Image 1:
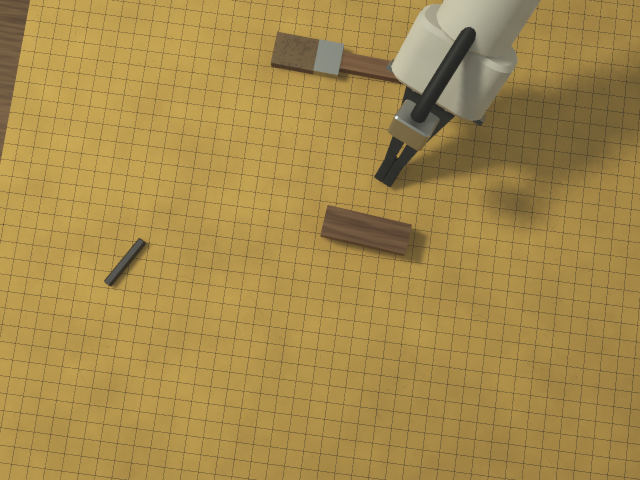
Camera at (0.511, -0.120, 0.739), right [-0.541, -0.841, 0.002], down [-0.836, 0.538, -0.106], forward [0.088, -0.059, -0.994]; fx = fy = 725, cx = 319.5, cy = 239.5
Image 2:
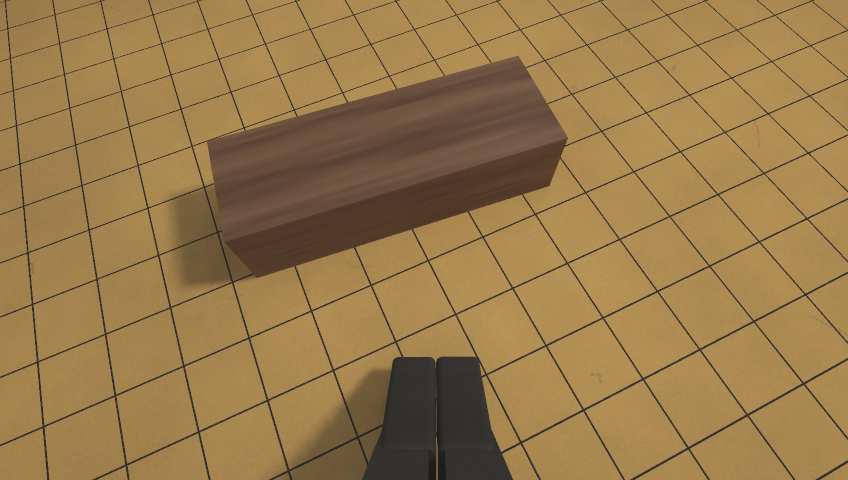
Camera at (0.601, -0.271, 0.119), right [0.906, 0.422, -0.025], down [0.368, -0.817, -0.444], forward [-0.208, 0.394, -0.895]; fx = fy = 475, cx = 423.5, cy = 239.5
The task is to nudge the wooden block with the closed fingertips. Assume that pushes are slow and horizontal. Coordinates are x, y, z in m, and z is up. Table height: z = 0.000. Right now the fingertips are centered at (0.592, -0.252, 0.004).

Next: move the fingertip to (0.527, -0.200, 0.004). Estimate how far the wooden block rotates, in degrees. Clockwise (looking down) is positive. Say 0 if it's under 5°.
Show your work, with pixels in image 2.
The push goes from (435, 374) to (313, 127).
In image 2, it goes mostly up.
The center of mass is at (389, 165). Projected to the push's height, it's at (391, 179).
The push's line passes left of the center of mass.
Pushing up, left of the center of mass, turns it clockwise.
Answer: 51

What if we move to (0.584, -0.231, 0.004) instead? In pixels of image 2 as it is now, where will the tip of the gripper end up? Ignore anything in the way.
(441, 286)

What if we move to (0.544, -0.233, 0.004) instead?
(304, 234)

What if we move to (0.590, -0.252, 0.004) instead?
(427, 372)
